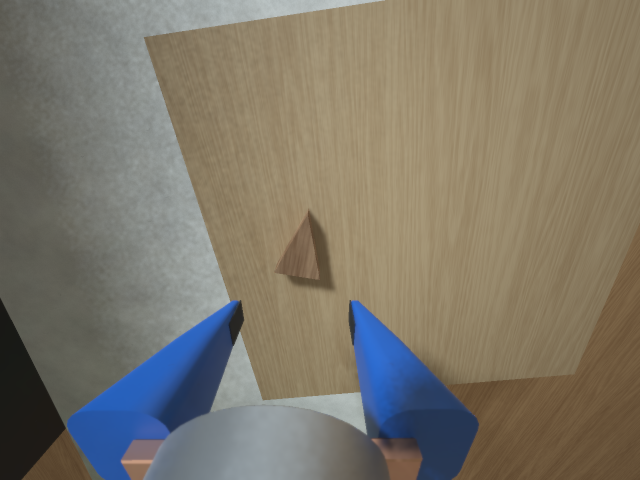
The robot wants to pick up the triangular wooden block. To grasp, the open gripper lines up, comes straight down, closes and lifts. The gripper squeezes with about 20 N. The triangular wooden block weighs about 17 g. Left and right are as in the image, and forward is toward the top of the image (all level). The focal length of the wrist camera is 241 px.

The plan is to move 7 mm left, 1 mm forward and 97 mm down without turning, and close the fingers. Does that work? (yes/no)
yes

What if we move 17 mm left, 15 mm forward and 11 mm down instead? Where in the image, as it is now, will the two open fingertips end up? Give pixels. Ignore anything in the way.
(216, 278) and (319, 278)

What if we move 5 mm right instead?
(251, 310) and (357, 309)

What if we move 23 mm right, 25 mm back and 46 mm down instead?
(291, 297) and (369, 297)

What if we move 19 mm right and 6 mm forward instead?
(275, 301) and (383, 300)
